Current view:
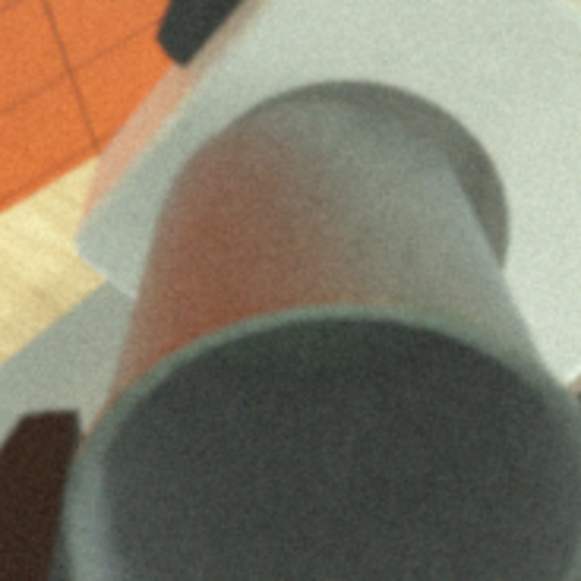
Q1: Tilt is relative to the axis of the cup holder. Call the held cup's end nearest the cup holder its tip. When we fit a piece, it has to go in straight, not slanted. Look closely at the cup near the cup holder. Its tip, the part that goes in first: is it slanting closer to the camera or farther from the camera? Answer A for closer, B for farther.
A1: A
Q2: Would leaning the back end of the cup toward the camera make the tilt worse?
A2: No
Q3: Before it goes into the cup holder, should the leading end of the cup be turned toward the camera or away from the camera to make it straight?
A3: away
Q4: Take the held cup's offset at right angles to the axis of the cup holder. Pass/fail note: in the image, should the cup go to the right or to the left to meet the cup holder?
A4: To the right
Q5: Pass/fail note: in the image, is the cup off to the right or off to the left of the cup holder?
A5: Off to the left
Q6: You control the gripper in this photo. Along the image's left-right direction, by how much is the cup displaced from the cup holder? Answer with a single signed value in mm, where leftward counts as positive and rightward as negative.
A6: +4.3 mm
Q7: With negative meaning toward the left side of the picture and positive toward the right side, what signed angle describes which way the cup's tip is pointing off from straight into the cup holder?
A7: -2°
